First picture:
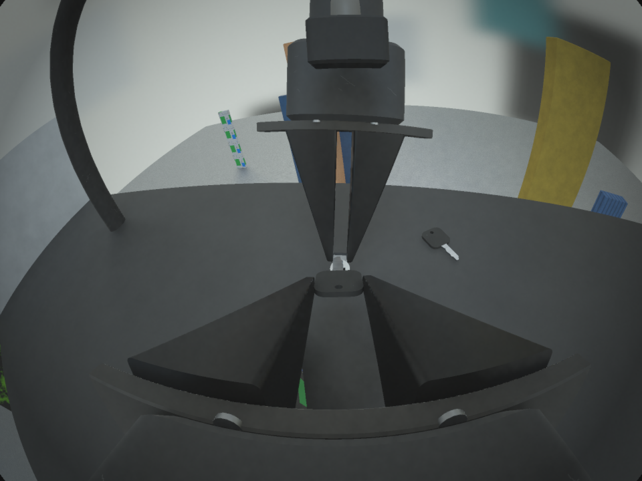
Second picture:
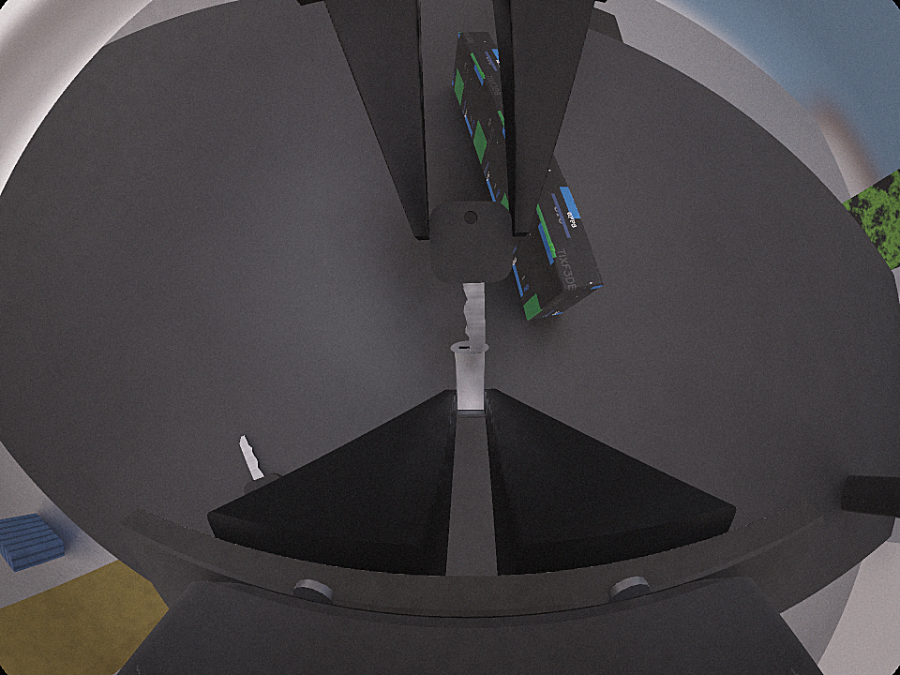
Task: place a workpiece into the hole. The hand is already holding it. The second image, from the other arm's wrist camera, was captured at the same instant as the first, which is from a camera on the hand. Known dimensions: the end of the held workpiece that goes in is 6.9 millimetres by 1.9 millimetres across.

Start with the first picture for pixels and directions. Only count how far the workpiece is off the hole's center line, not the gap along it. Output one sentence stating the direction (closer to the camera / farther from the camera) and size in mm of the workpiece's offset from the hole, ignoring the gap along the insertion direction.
The workpiece is 8.0 mm closer to the camera.

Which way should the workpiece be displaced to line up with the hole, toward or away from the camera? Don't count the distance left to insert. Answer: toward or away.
away

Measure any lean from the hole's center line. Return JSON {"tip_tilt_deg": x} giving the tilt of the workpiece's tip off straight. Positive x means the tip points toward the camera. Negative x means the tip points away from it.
{"tip_tilt_deg": 4}

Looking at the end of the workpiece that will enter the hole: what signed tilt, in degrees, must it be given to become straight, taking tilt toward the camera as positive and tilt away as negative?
-4°

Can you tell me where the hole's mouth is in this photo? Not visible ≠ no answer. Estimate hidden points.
(340, 268)

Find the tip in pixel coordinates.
(338, 257)

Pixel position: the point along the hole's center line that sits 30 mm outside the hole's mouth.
(340, 287)

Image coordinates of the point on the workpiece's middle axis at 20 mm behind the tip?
(338, 271)

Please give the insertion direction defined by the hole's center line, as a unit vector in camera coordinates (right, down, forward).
[0.06, -0.23, 0.97]

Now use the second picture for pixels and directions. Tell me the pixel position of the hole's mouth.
(469, 347)

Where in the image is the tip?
(474, 352)

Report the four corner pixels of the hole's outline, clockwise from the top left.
(459, 346), (480, 346), (480, 348), (458, 348)

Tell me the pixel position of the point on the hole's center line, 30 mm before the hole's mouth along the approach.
(467, 257)

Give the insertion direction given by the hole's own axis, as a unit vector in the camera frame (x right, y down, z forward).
[0.04, 0.94, 0.34]

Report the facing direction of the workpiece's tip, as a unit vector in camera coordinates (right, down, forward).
[0.04, 0.96, 0.26]

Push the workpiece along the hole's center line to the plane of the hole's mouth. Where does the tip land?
(474, 356)

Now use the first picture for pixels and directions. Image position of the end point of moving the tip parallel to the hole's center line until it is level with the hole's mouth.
(338, 257)
